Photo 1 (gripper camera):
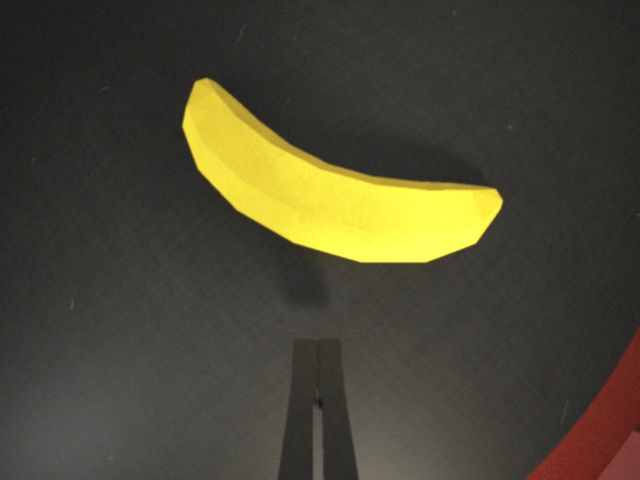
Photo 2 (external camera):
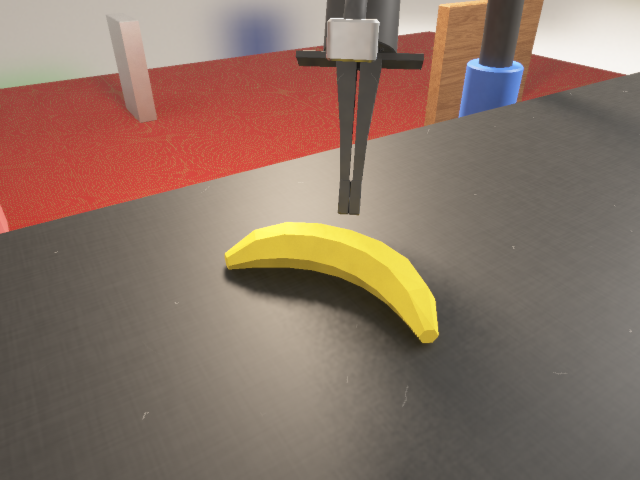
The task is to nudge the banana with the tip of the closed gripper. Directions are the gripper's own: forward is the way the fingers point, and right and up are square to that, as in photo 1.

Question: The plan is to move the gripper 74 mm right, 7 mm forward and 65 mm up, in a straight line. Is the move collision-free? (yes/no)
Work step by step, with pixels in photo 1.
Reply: Path of the gripper's tip: (317, 345) to (527, 180)
Height above the table: 16 mm to 48 mm
Nothing is in the way.
Answer: yes
